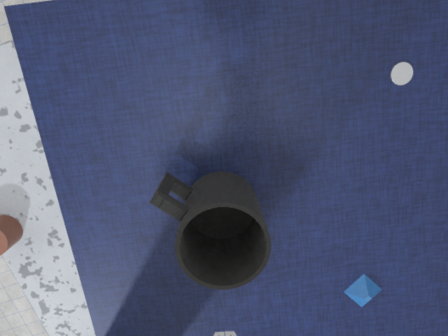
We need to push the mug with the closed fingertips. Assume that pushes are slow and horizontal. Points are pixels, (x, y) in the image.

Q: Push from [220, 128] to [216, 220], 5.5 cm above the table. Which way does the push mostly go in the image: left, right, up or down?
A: down

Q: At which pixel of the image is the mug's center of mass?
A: [216, 218]

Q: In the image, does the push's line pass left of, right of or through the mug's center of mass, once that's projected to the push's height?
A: Through it

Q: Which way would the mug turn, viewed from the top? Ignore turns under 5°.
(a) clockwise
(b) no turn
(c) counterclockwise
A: b
